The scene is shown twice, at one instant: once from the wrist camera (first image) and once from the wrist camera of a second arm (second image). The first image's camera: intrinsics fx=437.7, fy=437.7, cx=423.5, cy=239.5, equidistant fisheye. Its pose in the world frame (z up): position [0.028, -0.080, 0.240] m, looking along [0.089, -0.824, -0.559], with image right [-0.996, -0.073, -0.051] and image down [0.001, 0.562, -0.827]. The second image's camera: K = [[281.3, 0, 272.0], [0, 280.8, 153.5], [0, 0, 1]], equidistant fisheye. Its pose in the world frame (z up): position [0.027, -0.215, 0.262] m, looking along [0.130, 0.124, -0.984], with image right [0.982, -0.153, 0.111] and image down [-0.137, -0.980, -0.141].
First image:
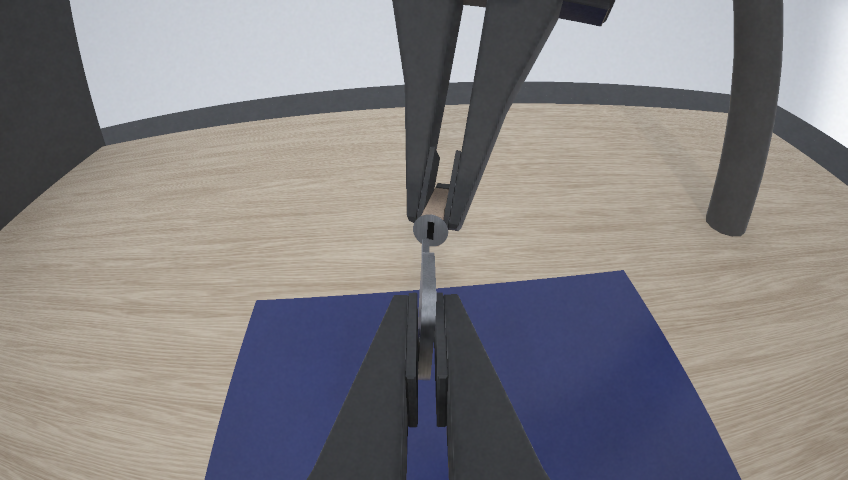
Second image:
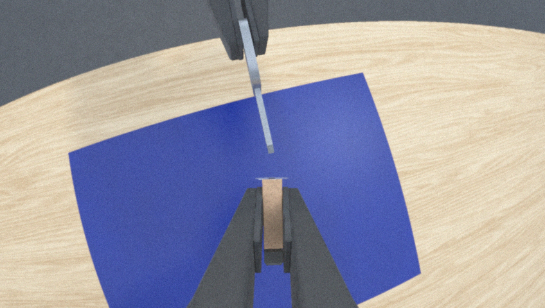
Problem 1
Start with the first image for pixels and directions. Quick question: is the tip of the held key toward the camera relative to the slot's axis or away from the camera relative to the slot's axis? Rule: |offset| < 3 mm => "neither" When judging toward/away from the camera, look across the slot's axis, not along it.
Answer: neither

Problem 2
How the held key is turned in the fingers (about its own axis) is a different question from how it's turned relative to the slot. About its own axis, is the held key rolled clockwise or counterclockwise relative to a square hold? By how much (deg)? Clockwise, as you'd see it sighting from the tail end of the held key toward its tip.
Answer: 4 degrees clockwise

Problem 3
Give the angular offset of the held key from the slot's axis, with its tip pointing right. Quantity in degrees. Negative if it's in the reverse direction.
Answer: -11

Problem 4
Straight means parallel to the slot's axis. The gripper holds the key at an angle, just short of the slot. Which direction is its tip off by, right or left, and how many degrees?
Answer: Left, 11 degrees

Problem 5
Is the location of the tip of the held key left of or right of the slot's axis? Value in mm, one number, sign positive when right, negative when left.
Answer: 0

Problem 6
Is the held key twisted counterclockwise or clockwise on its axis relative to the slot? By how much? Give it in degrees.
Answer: 0 degrees

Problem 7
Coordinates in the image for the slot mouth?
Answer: (430, 230)

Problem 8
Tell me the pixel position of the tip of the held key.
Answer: (425, 243)

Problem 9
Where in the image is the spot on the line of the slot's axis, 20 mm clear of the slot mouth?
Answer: (418, 259)

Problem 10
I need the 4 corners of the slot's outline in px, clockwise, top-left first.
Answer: (427, 221), (434, 222), (433, 239), (426, 239)

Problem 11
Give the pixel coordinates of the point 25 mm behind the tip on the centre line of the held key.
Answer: (425, 285)

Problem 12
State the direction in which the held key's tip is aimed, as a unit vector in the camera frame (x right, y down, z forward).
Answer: [0.00, -0.48, 0.88]

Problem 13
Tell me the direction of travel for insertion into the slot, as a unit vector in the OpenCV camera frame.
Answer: [0.20, -0.47, 0.86]

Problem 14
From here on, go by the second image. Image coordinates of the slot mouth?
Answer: (271, 178)

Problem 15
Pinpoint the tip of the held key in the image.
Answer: (271, 153)

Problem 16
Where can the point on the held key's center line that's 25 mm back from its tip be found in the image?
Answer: (257, 90)

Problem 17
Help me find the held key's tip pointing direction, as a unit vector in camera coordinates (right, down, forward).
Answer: [0.22, 0.98, -0.02]

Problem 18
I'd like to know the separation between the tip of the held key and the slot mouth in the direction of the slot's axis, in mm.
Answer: 10

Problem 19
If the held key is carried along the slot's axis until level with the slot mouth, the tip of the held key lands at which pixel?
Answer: (271, 178)

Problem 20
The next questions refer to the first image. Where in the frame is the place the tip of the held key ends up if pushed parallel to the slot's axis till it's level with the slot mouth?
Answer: (430, 230)

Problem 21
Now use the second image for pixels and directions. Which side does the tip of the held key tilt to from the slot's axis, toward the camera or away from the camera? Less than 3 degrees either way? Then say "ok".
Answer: ok

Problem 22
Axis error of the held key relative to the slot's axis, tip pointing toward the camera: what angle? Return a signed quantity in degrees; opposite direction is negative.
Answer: -1
